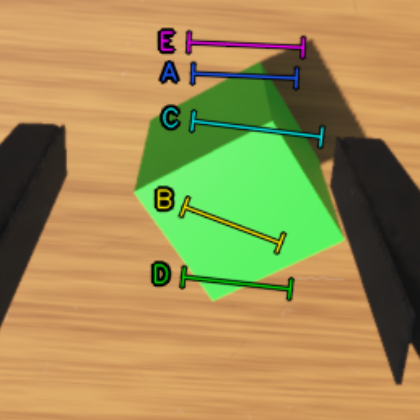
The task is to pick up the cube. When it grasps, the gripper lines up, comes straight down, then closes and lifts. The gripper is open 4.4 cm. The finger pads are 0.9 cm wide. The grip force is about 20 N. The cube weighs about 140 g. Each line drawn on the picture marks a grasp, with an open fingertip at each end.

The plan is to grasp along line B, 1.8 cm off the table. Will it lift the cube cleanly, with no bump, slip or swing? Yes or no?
No
